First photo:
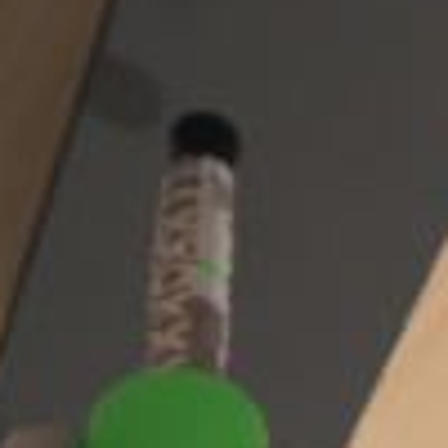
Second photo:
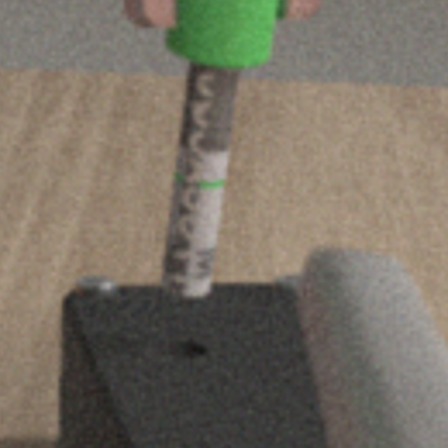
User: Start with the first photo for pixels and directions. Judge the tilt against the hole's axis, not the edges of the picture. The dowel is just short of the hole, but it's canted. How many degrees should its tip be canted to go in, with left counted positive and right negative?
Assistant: -2°
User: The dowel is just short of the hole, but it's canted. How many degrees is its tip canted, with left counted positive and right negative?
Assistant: +2°
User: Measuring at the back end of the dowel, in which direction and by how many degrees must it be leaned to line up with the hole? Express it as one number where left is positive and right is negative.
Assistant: +2°
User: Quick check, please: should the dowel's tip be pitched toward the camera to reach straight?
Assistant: No
